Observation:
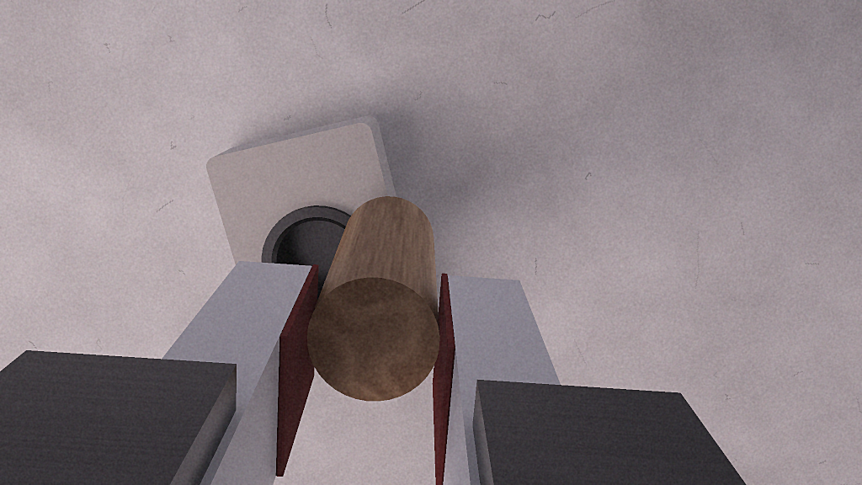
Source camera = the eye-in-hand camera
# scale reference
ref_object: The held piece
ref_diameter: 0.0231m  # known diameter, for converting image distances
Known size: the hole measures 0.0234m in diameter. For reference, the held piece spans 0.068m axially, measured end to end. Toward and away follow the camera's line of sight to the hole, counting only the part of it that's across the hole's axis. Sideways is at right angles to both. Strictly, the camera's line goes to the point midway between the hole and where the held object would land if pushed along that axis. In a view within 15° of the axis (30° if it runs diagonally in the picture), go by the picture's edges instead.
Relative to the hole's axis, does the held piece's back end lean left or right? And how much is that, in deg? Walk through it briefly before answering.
Leading end at (388, 240)
50 mm back along its center line: (378, 305)
If it were straight, that would be at (370, 302)
The difference has a component of 9.2 px right
At about 5.1 px/mm, that's 9.2 / 5.1 = 1.8 mm
Its back end leans asin(1.8 / 50) = 2° that way, so its leading end points left
Final answer: 2° right

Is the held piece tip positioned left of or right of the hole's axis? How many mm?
14.2 mm right

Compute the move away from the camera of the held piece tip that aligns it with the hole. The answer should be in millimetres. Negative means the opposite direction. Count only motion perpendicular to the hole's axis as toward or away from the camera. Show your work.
Leading end at (388, 240), hole at (318, 263)
Gap along the axis ≈ 7.1 mm
Pushed straight in, it lands at (390, 233)
Its miss has a component of 56.8 px closer to the camera
Scale that way ≈ 3.59 px/mm
Offset = 56.8 / 3.59 = 15.8 mm
Final answer: +15.8
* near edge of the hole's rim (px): (335, 225)
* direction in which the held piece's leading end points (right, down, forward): [-0.01, -0.26, 0.97]
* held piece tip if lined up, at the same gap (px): (314, 271)
